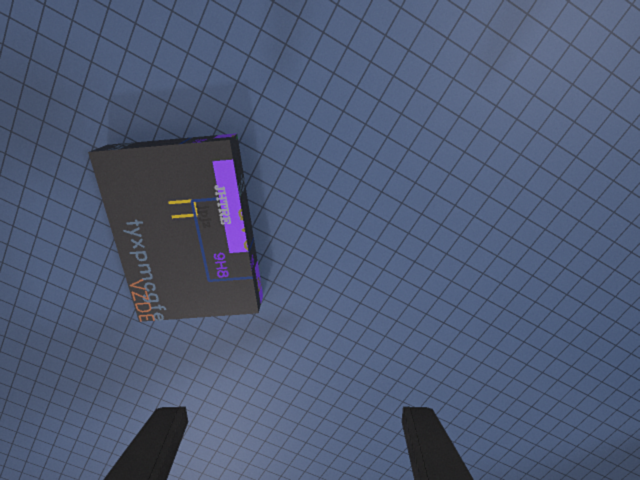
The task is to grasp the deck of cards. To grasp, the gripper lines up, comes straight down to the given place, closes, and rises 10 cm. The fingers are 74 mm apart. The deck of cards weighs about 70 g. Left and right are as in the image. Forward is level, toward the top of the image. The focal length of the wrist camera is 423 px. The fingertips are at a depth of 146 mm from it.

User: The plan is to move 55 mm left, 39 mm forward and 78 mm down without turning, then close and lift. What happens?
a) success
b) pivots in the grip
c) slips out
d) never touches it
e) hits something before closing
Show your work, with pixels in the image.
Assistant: Open fingertips: (109, 227) and (263, 226)
Their height above the table: 7 mm
Way in: clear.
The fingers overlap it by 10 mm from their tips.
Width at the pads: 60 mm
Once gripped, the pads press on it about 5° from head-on.
Weight: about 70 g
Center of mass: (185, 232), 2 mm horizontally from the middle of where it's gripped
The pads can hold that.
Answer: a
